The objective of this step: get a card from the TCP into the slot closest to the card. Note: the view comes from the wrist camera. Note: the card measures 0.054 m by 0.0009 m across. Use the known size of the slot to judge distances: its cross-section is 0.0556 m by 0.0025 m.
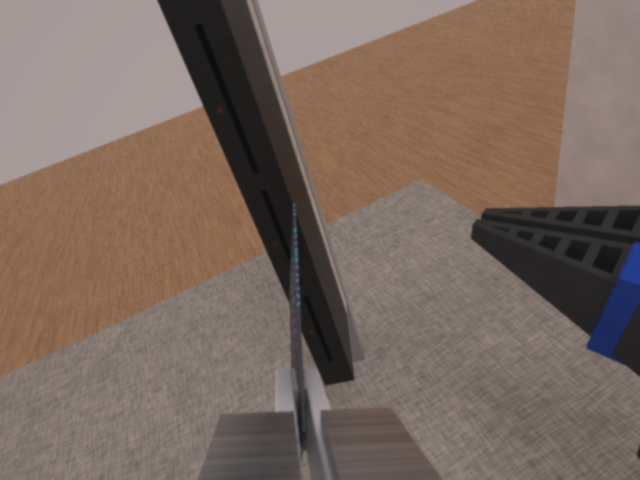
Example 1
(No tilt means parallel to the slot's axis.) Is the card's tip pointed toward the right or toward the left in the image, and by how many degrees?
Toward the left, 3°
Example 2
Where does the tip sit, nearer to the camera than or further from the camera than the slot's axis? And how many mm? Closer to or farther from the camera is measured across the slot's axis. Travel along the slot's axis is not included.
1.7 mm nearer
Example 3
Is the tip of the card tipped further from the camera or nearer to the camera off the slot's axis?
nearer
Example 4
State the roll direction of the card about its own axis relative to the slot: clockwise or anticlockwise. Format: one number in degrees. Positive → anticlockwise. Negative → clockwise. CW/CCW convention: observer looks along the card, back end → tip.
-19
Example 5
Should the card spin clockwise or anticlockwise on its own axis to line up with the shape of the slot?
anticlockwise
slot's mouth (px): (283, 241)
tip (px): (292, 253)
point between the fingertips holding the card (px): (296, 394)
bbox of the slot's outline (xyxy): [260, 189, 303, 285]
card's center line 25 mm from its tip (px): (293, 298)
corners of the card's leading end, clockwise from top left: (292, 206), (295, 206), (291, 292), (289, 292)
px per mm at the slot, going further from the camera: 1.8
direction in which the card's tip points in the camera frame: [-0.07, -0.67, 0.74]
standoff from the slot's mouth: 10.7 mm
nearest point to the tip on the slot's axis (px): (282, 256)
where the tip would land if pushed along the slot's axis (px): (292, 238)
